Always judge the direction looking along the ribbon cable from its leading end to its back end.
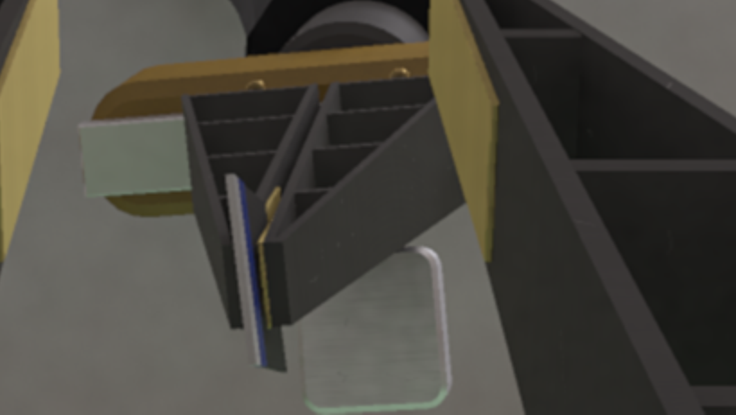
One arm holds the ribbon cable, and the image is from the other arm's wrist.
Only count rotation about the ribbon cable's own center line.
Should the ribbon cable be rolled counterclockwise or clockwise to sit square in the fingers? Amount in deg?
clockwise, 4°

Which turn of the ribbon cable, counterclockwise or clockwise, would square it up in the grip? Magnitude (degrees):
clockwise, 4°
